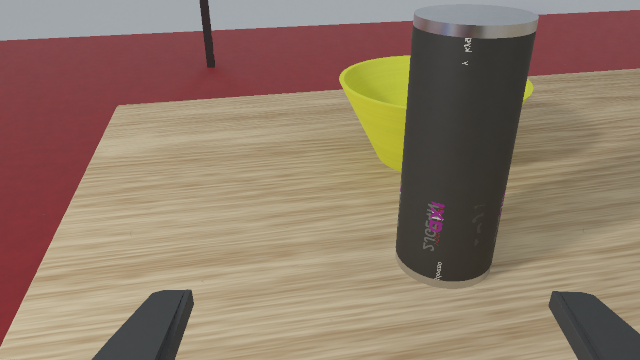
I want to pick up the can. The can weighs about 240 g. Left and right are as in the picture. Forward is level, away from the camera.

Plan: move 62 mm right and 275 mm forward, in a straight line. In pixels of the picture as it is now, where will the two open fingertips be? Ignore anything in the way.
[361, 42] and [481, 41]

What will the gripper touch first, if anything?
The can

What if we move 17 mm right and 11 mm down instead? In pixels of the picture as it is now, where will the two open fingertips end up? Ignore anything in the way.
[265, 328] and [608, 330]

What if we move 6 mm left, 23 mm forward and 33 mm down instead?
[203, 326] and [479, 327]

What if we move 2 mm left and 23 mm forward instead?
[202, 244] and [508, 245]

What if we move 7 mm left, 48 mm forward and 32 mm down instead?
[214, 273] and [456, 274]
